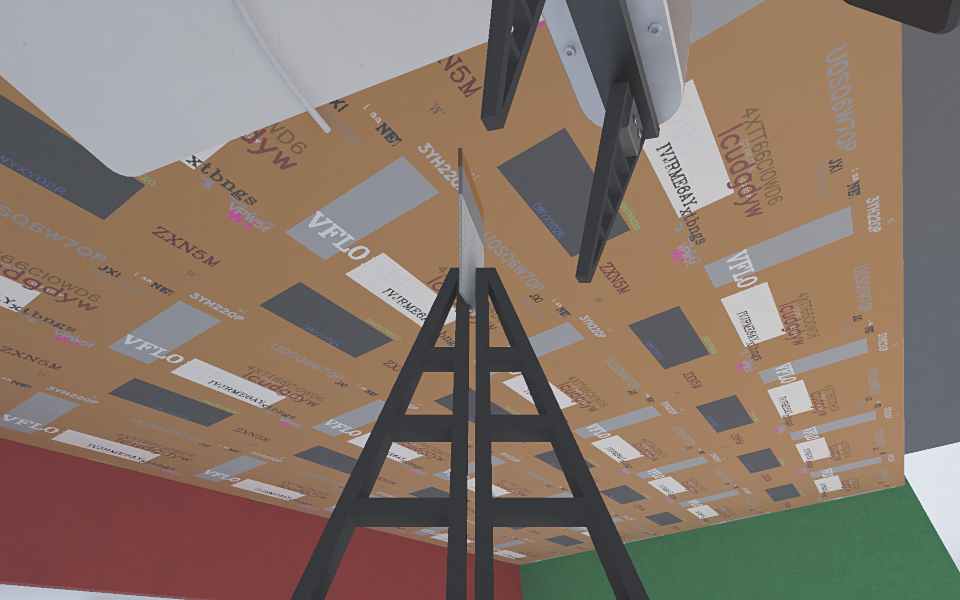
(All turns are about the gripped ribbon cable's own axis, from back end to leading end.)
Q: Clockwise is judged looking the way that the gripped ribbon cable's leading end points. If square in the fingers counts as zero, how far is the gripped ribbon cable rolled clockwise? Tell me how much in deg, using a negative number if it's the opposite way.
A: -9
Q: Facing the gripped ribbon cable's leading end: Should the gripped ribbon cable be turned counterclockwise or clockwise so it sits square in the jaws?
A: Counterclockwise
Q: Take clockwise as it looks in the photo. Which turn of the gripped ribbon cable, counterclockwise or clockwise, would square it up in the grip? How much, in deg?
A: 9 degrees clockwise
